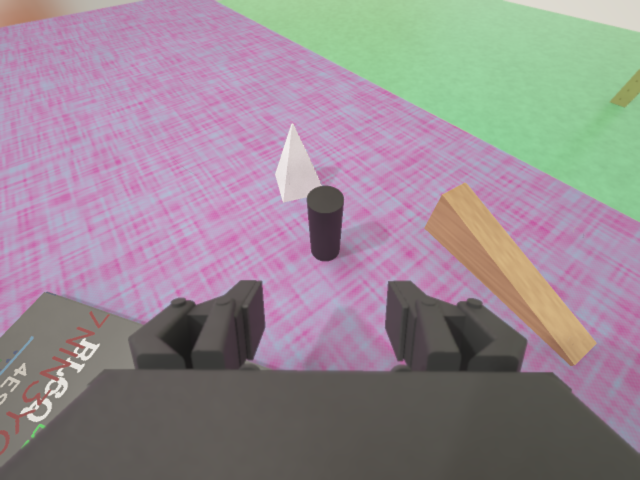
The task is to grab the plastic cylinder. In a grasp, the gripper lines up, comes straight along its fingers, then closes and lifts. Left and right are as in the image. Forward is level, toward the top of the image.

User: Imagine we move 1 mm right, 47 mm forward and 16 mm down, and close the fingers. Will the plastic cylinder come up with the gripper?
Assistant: No.
